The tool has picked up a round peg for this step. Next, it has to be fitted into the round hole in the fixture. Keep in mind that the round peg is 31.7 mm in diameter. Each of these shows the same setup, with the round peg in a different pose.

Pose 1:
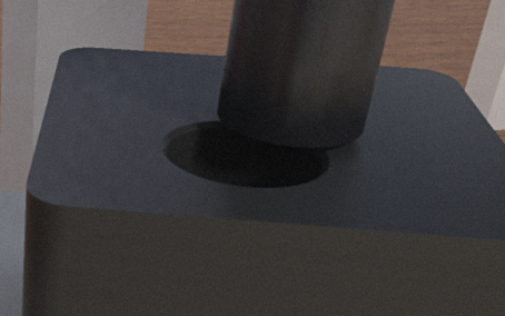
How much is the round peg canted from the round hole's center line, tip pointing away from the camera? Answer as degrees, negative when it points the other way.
0

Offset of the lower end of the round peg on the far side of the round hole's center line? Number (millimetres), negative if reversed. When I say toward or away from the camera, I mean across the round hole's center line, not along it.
17.0

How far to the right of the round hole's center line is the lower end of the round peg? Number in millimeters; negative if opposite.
8.0

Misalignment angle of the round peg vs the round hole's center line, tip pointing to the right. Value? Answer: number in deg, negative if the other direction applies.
0
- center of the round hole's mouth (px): (244, 151)
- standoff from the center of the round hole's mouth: 0.2 mm

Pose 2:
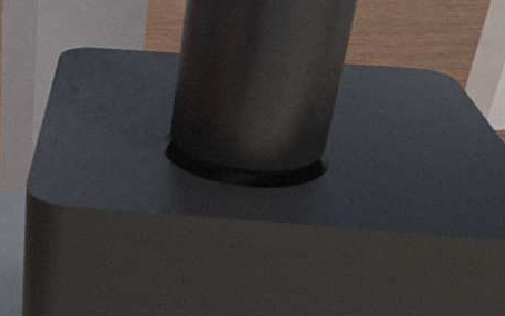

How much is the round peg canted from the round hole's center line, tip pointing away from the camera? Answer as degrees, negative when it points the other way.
0

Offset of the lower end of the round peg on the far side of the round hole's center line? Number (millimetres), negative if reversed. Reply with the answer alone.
0.0

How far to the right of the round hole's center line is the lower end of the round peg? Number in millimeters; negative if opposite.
0.0

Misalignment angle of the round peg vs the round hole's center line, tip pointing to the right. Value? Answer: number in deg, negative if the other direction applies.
0
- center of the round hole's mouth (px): (244, 151)
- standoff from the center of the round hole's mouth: 1.3 mm

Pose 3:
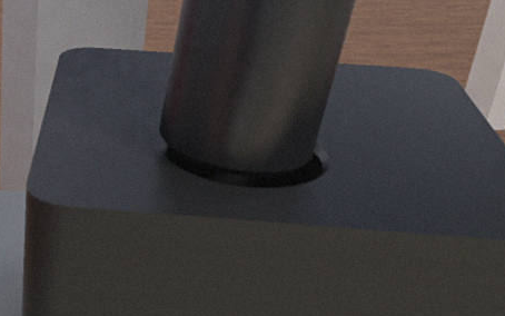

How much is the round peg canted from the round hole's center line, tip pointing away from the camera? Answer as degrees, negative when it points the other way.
-1

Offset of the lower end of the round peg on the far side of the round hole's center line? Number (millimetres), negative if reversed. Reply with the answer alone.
-1.1

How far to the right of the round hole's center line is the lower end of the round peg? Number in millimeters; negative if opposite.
-2.4

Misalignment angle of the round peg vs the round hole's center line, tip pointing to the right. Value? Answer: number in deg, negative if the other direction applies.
-3
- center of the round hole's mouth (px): (244, 151)
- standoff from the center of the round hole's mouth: 1.0 mm

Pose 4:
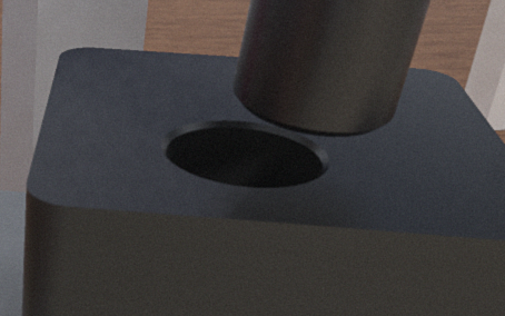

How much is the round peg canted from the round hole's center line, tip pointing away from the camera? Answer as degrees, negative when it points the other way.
2

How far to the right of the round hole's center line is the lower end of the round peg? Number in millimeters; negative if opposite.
11.2

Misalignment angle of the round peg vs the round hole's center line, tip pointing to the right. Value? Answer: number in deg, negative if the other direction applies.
-3
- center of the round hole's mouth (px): (244, 151)
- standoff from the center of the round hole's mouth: 11.4 mm

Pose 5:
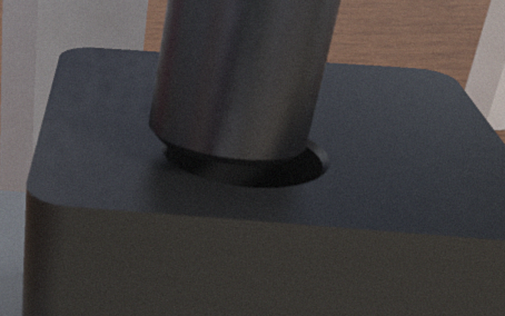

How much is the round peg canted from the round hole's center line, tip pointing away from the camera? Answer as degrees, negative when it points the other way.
-5

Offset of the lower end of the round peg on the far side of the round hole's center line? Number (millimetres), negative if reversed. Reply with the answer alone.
-5.3

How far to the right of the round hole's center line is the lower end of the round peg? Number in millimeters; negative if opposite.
-4.2

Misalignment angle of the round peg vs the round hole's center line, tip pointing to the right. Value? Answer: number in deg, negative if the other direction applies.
-2
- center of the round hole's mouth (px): (244, 151)
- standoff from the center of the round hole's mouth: 3.9 mm

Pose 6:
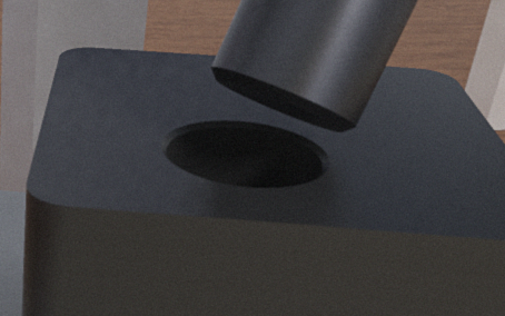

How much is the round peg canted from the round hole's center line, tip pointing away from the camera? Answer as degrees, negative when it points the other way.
-25

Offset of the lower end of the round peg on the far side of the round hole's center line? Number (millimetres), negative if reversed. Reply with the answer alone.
3.4

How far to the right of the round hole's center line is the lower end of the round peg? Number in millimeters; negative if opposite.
5.2

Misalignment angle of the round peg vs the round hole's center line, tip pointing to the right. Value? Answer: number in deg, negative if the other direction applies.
-15
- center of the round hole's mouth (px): (244, 151)
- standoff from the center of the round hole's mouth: 9.5 mm

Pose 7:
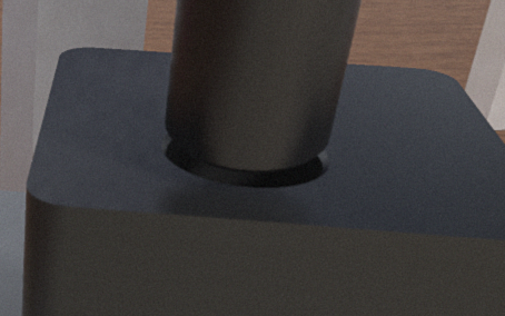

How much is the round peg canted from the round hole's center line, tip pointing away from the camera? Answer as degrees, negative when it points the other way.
9

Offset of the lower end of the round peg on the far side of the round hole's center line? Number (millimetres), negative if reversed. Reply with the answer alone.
-10.0

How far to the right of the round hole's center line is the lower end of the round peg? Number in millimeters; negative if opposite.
-0.4

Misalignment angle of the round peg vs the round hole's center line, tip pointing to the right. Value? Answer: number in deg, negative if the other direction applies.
0
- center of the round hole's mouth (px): (244, 151)
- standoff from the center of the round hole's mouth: 7.9 mm

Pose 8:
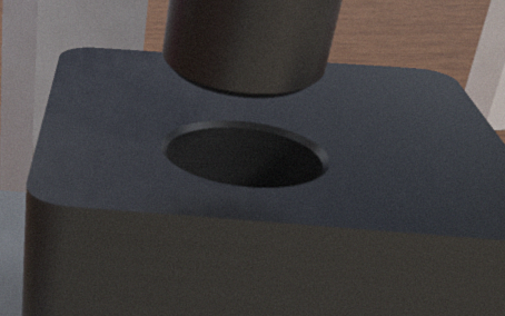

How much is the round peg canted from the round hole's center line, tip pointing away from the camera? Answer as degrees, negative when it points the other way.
5

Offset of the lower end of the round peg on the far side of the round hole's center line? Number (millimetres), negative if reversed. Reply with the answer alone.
-1.6

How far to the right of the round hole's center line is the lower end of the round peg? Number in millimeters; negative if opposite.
-3.3

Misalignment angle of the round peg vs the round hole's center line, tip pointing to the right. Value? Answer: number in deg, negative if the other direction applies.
-1
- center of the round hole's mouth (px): (244, 151)
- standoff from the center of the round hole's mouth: 18.2 mm
